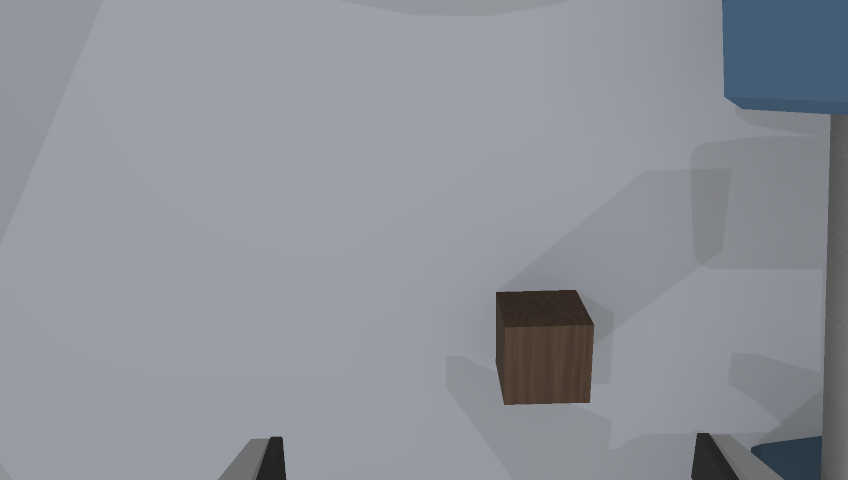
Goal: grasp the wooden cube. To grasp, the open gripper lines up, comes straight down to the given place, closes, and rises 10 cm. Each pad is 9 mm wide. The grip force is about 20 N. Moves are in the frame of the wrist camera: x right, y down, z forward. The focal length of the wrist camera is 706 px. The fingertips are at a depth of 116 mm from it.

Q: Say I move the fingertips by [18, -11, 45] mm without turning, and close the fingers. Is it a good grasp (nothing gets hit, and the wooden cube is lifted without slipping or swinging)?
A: No
